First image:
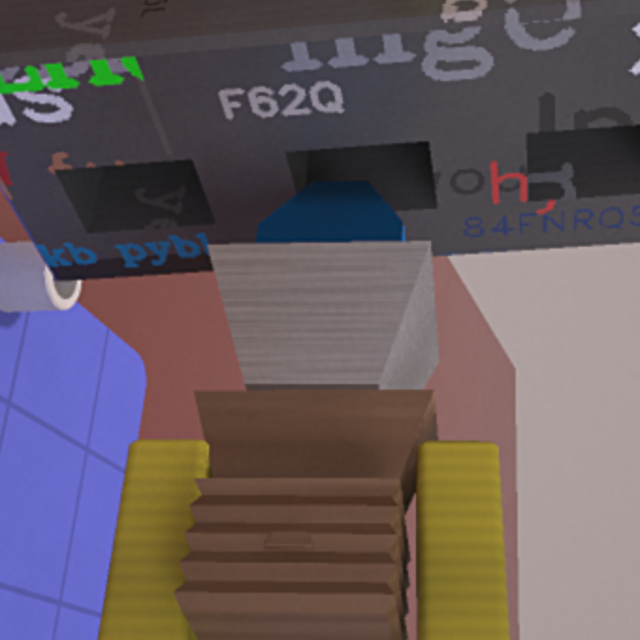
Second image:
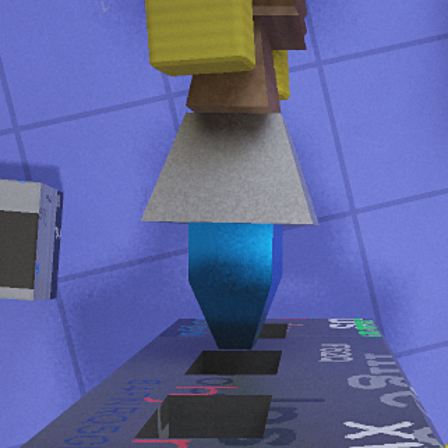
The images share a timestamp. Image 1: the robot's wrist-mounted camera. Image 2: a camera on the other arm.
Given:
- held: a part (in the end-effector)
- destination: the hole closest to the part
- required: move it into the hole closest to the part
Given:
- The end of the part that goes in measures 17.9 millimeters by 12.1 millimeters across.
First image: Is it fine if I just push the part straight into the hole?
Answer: No. Roll the part 3 degrees counterclockwise, as seen from its tail end. Move the part 2.8 mm right and 0.6 mm to the near side. Then slide it straight in.

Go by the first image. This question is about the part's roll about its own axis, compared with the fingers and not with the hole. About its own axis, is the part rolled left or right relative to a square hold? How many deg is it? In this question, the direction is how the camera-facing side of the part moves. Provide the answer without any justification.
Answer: Left, 4 degrees
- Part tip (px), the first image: [341, 193]
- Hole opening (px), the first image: [363, 180]
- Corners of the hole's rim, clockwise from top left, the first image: [284, 151], [429, 140], [438, 208], [303, 217]
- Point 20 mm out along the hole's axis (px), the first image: [359, 300]
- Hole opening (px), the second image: [236, 361]
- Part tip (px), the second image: [237, 345]
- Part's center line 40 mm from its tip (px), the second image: [240, 84]
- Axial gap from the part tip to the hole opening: 2.0 mm
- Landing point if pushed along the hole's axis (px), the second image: [238, 358]
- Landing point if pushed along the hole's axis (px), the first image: [342, 183]

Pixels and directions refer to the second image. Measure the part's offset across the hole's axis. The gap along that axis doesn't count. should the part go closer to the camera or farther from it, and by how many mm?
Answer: closer to the camera, 2.9 mm

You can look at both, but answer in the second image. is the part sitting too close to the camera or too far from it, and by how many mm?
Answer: too far from the camera, 2.9 mm
